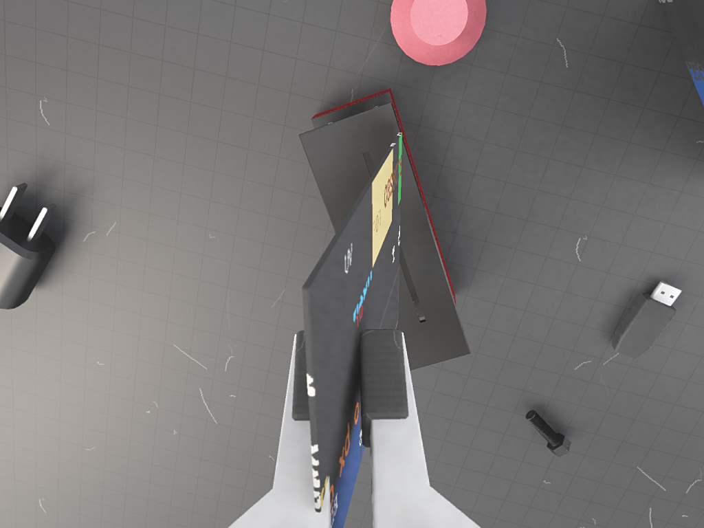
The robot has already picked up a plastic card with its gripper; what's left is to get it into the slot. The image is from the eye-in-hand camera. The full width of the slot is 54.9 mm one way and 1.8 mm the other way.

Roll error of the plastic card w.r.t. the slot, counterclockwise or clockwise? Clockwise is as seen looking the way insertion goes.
clockwise
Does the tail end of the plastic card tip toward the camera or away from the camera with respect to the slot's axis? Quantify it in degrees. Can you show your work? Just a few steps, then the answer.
Leading end at [398, 233]
50 mm back along its center line: [364, 328]
If it were straight, that would be at [409, 315]
The difference has a component of 10.0 px away from the camera
At about 4.72 px/mm, that's 10.0 / 4.72 = 2.1 mm
Its tail end leans asin(2.1 / 50) = 2° that way, so its leading end points toward the camera
Answer: away, 2°
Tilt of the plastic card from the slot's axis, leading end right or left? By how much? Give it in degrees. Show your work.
Leading end at [398, 233]
50 mm back along its center line: [364, 328]
If it were straight, that would be at [409, 315]
The difference has a component of 46.5 px left
At about 5.27 px/mm, that's 46.5 / 5.27 = 8.8 mm
Its tail end leans asin(8.8 / 50) = 10° that way, so its leading end points right
Answer: right, 10°
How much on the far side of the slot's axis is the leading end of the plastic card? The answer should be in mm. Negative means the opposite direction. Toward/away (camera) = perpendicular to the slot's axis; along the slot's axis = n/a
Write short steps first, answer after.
Leading end at [398, 233], slot at [395, 241]
Gap along the axis ≈ 11.0 mm
Pushed straight in, it lands at [396, 221]
Its miss has a component of 20.2 px toward the camera
Scale that way ≈ 3.29 px/mm
Offset = 20.2 / 3.29 = 6.1 mm
Answer: -6.1
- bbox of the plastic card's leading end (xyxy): [395, 138, 402, 316]
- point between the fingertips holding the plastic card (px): [349, 348]
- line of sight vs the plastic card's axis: 23°
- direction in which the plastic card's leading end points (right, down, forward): [0.20, -0.41, 0.89]
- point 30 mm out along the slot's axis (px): [400, 282]
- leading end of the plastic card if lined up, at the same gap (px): [397, 254]
